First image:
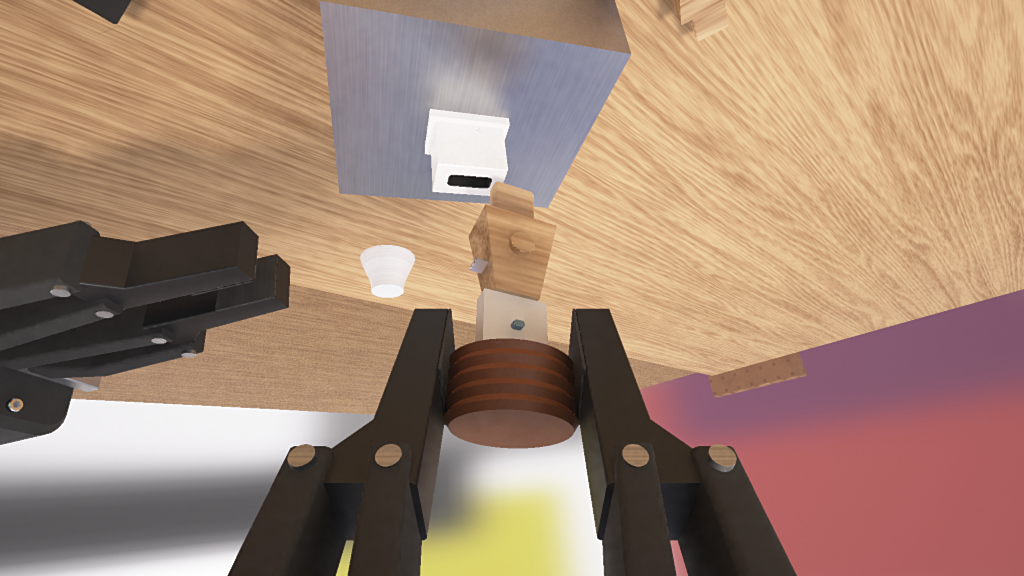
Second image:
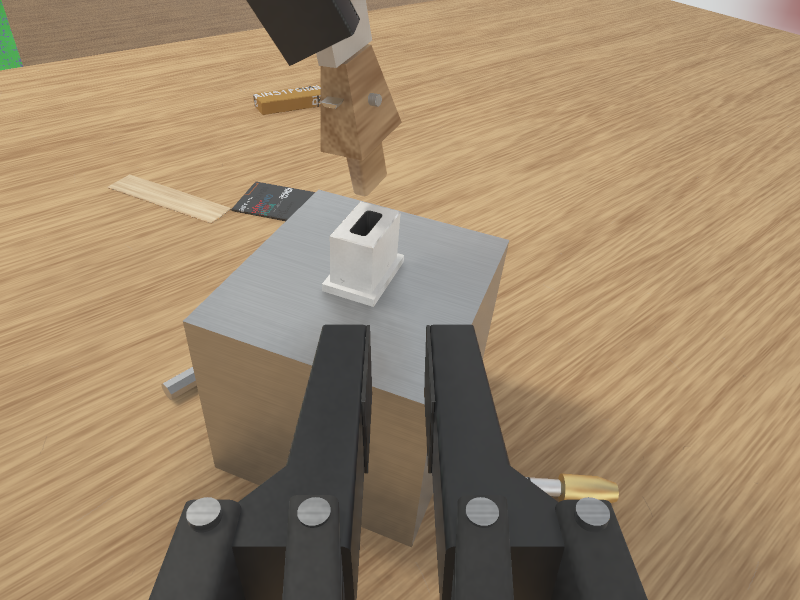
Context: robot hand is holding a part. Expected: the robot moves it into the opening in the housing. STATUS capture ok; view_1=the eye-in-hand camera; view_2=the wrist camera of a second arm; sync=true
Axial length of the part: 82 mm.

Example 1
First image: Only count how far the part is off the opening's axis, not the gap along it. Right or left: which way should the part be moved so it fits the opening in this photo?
left
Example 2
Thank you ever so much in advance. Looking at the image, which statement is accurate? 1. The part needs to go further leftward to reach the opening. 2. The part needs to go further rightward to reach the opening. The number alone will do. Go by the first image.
1
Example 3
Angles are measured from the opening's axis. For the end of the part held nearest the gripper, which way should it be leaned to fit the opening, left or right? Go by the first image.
right
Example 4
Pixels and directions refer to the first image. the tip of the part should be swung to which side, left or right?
left
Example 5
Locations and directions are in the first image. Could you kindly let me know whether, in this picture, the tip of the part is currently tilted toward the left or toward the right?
The tip is tilted toward the right.
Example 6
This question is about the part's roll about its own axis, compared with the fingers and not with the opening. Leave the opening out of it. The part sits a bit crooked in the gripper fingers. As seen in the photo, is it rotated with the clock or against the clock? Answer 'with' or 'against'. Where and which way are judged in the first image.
with
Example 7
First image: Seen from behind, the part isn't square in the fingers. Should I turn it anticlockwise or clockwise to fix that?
anticlockwise
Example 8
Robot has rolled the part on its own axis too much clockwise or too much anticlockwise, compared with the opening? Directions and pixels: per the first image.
clockwise
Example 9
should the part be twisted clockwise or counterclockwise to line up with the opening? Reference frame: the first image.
counterclockwise
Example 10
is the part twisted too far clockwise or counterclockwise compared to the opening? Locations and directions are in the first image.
clockwise
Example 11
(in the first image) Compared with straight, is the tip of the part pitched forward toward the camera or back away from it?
The tip is pitched back away from the camera.
